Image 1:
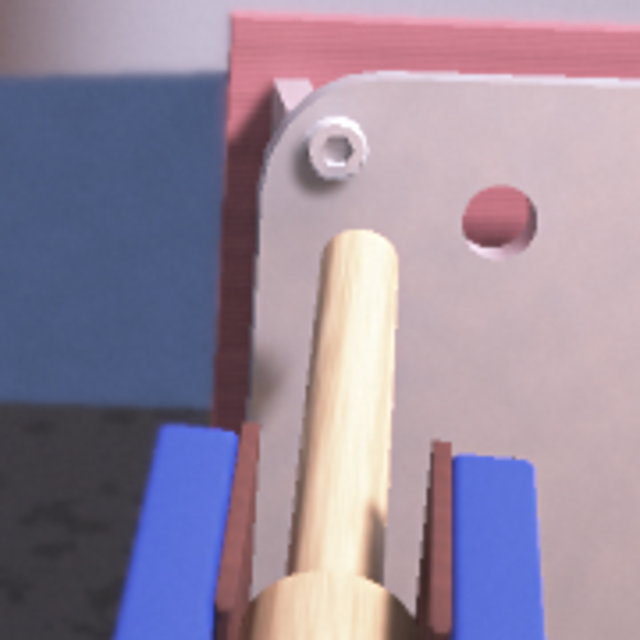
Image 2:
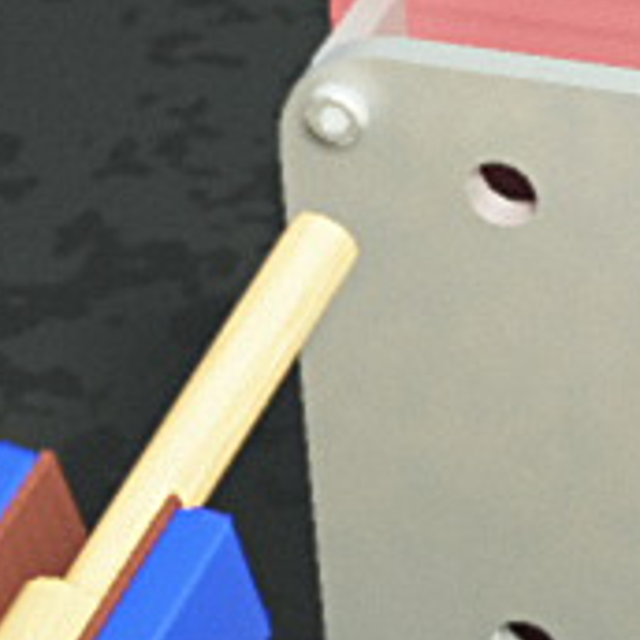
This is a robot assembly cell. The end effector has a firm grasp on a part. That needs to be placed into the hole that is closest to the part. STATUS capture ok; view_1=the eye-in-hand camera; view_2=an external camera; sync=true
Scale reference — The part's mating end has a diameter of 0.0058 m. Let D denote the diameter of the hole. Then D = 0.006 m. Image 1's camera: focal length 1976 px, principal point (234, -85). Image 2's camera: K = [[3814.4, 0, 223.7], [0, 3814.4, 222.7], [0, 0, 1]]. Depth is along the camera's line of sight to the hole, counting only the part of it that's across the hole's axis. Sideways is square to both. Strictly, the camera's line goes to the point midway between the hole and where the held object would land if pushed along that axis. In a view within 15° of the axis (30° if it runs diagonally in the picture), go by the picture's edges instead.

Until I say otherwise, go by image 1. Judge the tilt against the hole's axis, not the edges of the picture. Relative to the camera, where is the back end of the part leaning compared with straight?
Away from the camera

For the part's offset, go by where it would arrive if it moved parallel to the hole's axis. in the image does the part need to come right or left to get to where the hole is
right

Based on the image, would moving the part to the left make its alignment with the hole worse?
Yes

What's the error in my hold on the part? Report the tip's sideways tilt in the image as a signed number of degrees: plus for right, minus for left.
16°
